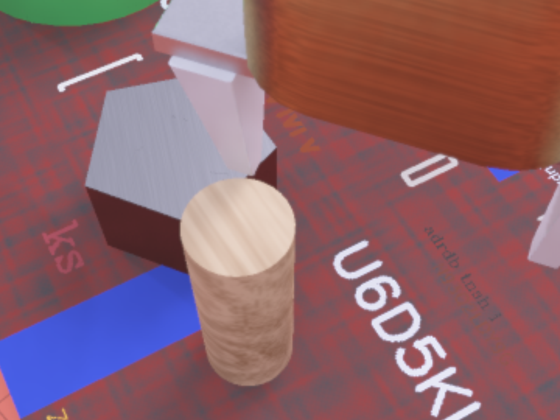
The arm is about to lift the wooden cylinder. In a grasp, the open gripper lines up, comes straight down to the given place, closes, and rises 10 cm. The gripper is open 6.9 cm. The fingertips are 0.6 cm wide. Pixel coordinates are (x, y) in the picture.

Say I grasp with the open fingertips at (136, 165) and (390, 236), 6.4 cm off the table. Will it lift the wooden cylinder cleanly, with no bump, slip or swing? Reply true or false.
false
